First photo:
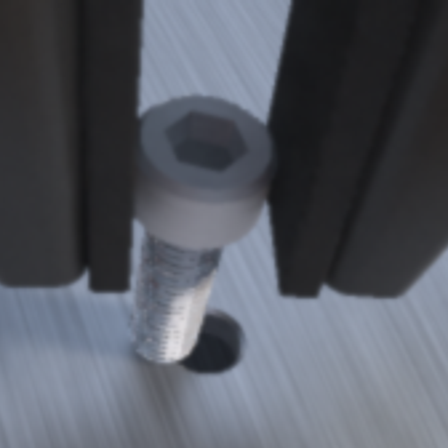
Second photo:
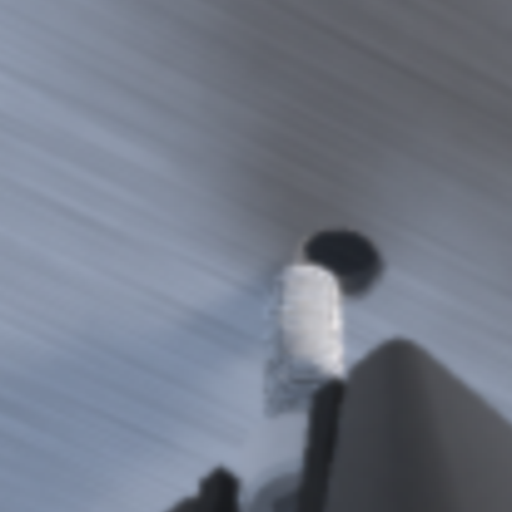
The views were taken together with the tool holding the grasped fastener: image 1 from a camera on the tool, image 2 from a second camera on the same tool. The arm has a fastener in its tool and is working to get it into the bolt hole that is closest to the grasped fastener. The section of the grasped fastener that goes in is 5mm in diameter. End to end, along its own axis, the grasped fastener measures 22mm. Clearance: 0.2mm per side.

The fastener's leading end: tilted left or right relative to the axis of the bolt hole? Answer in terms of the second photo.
Left
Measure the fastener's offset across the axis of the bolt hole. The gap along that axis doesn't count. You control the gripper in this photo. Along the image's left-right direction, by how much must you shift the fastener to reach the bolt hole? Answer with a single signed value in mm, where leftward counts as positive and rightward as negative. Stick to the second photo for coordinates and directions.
-2.1 mm
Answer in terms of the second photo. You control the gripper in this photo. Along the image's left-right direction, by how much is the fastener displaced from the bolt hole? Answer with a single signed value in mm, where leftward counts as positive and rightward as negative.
+2.1 mm
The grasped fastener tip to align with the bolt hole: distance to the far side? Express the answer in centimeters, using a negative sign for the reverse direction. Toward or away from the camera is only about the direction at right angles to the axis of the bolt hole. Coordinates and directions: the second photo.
-0.24
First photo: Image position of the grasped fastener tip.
(162, 334)
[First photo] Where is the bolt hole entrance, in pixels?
(205, 340)
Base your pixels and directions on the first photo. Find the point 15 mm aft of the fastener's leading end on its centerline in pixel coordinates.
(190, 212)
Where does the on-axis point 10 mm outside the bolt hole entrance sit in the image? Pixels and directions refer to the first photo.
(220, 255)
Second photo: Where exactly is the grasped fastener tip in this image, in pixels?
(303, 293)
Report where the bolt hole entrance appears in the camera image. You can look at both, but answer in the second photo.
(338, 265)
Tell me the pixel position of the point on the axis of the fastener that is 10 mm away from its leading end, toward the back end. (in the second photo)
(304, 387)
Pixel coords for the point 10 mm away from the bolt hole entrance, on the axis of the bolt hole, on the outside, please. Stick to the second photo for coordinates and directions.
(327, 354)
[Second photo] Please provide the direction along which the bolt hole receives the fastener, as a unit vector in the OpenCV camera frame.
[-0.06, -0.60, 0.80]
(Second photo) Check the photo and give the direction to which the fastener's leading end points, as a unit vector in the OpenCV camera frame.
[-0.15, -0.62, 0.77]
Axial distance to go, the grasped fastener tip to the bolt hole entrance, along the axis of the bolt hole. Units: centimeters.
0.04 cm
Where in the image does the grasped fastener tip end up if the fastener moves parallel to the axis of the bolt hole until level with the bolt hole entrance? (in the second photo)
(304, 290)
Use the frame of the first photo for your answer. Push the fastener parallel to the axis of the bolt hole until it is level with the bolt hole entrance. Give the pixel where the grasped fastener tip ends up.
(162, 336)
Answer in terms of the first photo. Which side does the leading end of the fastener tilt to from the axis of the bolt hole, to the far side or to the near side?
Far side
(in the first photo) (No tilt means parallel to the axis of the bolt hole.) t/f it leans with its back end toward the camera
true
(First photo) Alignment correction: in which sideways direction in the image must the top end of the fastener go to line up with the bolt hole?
Left
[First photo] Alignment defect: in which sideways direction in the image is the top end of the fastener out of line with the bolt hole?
Right
